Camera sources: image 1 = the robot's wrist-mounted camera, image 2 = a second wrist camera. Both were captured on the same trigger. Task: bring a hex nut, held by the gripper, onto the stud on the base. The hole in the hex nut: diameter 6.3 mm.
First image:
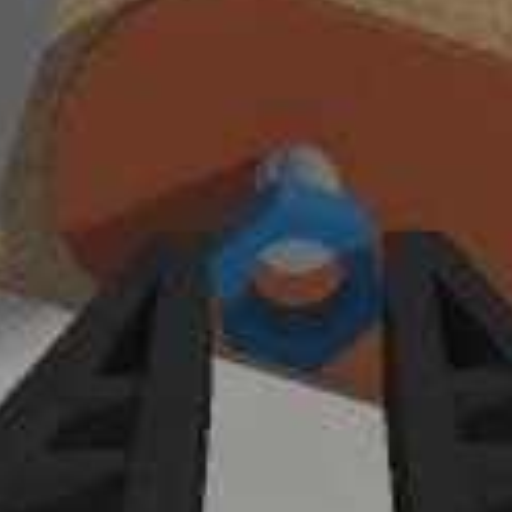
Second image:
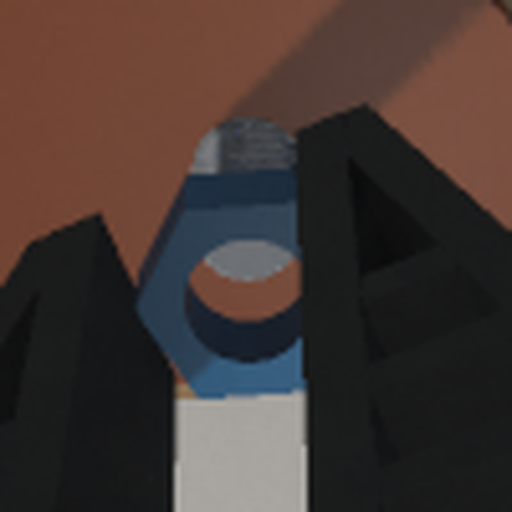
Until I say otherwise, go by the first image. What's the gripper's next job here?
It's lined up and straight, so slide it straight on.
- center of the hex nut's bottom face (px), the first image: (296, 257)
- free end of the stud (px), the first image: (296, 232)
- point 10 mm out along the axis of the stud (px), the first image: (296, 293)
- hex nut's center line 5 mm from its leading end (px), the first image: (296, 289)
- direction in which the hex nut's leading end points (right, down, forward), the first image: [-0.03, -0.16, 0.99]
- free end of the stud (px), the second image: (248, 228)
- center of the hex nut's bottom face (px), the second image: (248, 260)
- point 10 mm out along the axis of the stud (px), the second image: (249, 307)
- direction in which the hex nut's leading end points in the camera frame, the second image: [-0.02, -0.16, 0.99]
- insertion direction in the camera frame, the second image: [-0.03, -0.16, 0.99]
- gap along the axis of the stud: 4.3 mm
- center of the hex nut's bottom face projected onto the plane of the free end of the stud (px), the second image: (248, 228)
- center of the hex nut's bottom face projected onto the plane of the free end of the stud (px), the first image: (295, 232)
